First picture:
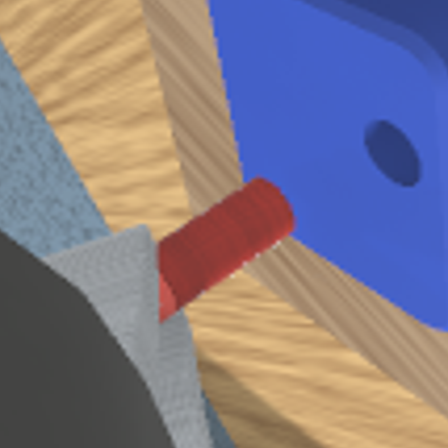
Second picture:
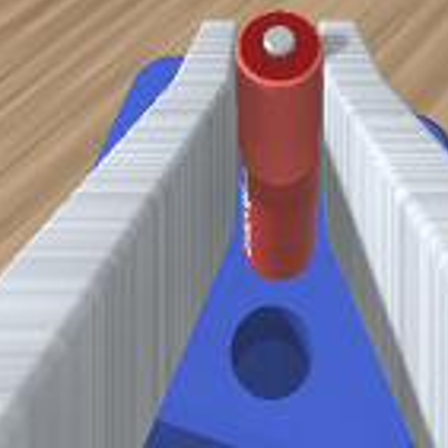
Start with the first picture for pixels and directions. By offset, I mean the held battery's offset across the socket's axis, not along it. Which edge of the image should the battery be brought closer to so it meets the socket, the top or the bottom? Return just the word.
bottom
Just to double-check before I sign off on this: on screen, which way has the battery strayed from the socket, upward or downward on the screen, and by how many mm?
Upward, 3.8 mm
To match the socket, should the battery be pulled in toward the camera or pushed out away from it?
Pulled in
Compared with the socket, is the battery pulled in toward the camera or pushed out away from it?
Pushed out
